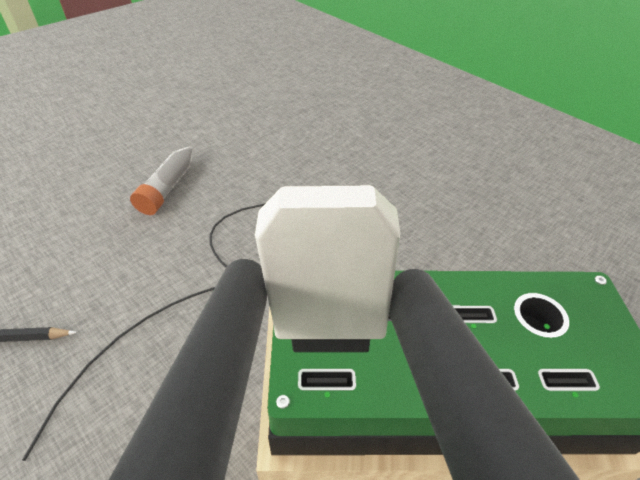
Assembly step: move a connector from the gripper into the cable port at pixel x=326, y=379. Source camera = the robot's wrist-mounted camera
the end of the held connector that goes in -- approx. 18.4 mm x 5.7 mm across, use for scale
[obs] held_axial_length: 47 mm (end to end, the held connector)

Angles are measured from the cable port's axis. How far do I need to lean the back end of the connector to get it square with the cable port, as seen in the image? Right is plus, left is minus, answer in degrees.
3°

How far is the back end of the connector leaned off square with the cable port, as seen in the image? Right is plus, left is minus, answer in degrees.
-3°

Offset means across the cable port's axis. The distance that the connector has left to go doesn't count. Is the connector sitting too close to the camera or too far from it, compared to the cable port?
Too close
